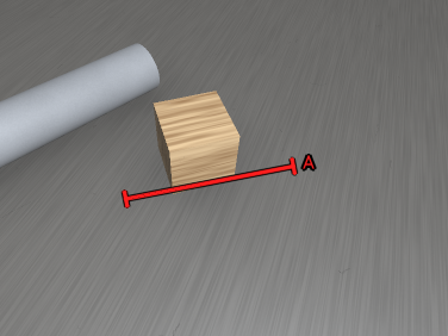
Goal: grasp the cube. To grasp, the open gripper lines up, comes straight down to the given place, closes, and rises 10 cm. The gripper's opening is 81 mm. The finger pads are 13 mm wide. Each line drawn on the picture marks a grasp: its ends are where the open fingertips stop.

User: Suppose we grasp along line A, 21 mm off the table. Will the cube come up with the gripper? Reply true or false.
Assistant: false
